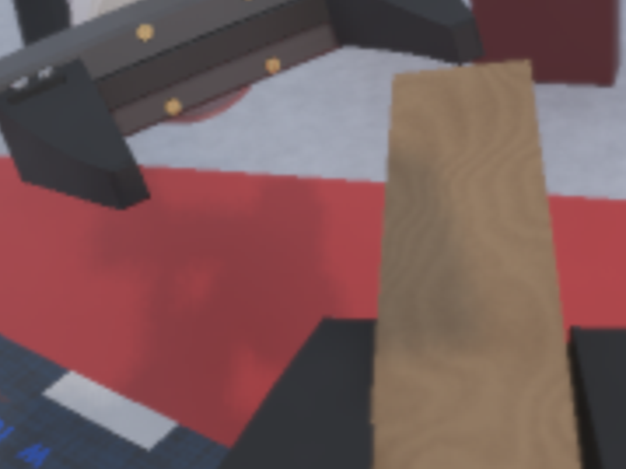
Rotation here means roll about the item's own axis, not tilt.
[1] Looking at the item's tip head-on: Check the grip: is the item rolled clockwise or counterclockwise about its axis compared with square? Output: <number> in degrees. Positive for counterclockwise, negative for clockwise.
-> -10

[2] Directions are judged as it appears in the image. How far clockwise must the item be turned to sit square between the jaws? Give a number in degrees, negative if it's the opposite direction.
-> 10

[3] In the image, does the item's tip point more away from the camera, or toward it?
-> Away

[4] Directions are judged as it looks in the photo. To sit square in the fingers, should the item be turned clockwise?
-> Yes

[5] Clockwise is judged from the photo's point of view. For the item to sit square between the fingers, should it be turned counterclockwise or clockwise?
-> Clockwise
